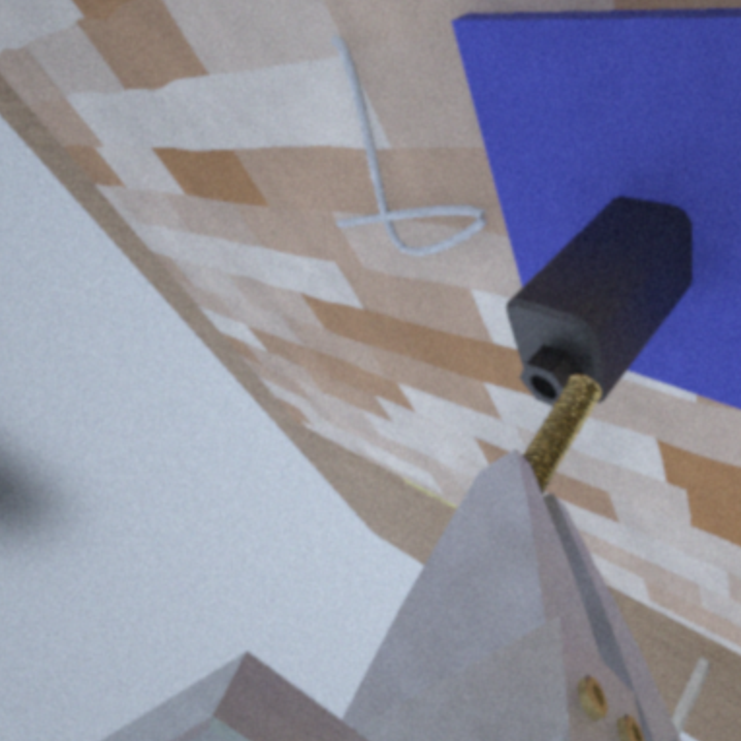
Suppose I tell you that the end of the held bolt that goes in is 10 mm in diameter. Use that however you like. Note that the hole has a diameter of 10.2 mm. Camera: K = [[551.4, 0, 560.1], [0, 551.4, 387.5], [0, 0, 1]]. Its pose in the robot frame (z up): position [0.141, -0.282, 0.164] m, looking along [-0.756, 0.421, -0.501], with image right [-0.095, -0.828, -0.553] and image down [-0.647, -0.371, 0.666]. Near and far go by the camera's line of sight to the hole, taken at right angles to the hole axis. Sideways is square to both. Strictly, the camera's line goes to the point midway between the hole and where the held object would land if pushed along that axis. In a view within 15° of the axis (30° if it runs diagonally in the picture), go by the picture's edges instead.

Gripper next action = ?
Tilt the held bolt's back end 6.2° left, pivoting on its tip. Move the held bolt 9 mm left and 18 mm away from the camera. Then push it straight in.
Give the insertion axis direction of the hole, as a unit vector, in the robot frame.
[0.00, 0.00, -1.00]
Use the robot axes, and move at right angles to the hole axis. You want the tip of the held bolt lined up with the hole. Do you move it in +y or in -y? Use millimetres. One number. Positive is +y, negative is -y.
+17
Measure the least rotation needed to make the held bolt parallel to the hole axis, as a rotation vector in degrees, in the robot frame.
[-5, 3, 0]
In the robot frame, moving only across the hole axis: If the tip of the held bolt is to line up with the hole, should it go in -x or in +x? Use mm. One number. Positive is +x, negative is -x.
-11
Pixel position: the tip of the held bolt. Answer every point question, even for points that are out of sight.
(586, 386)
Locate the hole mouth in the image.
(543, 387)
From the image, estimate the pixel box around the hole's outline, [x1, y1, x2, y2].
[530, 374, 557, 399]
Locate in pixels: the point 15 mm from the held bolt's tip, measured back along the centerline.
(561, 427)
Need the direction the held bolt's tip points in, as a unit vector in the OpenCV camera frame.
[0.47, -0.73, 0.49]
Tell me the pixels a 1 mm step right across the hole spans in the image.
3.2
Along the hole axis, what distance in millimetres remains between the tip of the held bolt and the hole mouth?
1 mm
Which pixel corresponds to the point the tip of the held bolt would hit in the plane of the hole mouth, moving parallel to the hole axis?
(587, 384)
